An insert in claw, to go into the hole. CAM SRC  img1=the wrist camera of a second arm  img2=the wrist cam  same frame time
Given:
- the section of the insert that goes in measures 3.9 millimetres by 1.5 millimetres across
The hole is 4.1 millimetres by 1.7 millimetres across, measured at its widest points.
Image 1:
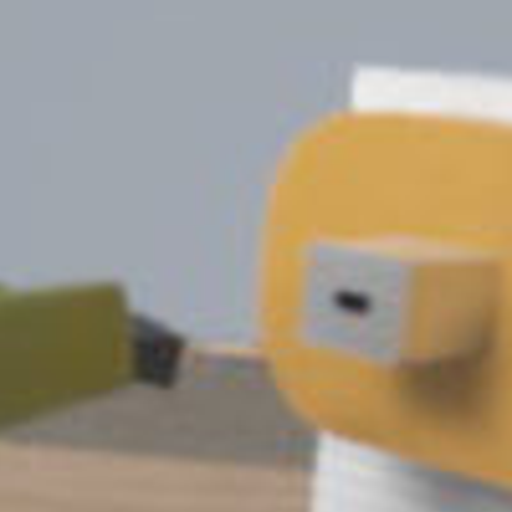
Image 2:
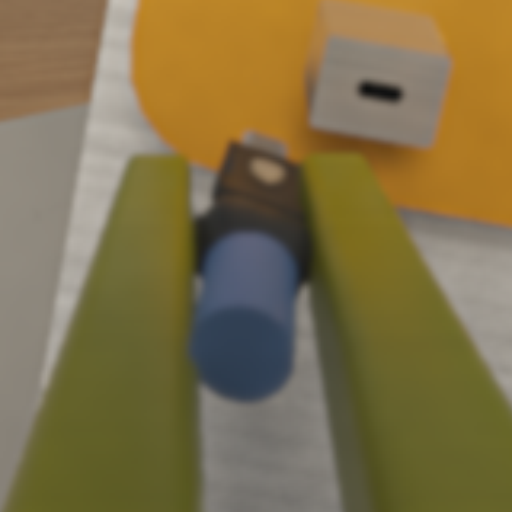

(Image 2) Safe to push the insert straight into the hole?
No. Swing the insert's tail end 7.0° to the far side, pivoting on its tip. Roll it 8.3° counterclockwise, as seen from its tail end. Shift the insert 0.011 m right and 0.003 m to the near side. Then guide it straight in.

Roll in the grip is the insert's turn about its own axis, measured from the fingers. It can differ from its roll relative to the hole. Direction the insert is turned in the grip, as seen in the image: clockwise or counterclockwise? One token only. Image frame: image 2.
clockwise

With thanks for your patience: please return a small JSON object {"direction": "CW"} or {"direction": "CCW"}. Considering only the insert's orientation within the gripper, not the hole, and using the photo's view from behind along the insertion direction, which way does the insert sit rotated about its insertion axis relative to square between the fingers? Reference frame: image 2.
{"direction": "CW"}
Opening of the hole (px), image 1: (352, 302)
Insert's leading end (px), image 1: (257, 357)
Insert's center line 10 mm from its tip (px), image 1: (164, 351)
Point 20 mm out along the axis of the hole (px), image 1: (170, 314)
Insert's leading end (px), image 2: (264, 143)
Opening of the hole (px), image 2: (380, 91)
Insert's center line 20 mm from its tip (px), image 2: (257, 210)
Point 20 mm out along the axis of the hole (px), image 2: (405, 179)
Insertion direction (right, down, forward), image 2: [0.04, -0.23, 0.97]
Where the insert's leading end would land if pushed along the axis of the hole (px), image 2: (264, 139)
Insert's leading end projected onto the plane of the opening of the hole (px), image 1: (266, 356)

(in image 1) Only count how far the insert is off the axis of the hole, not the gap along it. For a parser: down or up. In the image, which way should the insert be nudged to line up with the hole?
up

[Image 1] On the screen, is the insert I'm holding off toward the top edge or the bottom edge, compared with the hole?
bottom
